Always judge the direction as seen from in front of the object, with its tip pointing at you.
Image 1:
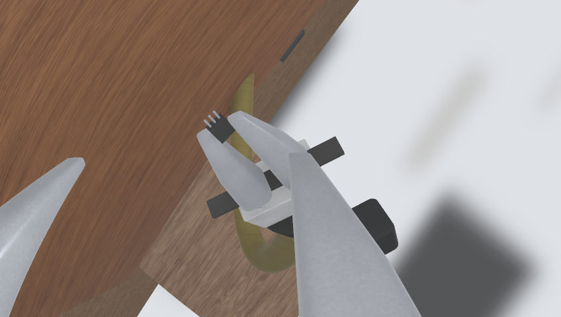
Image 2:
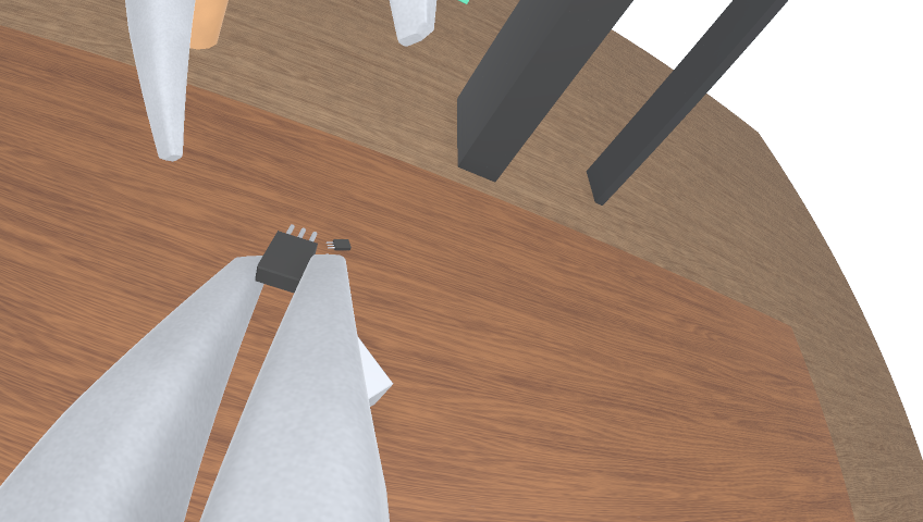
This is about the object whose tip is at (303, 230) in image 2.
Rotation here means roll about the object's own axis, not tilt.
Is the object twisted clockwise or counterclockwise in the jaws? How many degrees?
Counterclockwise, 21°
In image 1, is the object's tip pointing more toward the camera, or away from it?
Toward
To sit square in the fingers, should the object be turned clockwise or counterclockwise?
Clockwise
